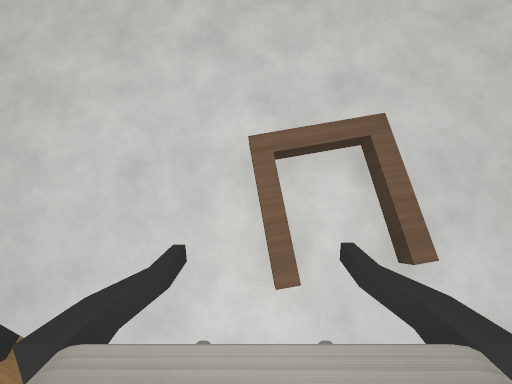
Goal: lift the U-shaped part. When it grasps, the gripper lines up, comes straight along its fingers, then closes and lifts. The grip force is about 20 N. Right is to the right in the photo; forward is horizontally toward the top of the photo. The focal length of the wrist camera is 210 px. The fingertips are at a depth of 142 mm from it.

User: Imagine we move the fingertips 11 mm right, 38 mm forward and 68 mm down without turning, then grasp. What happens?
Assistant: It's held firmly, and lifts cleanly.
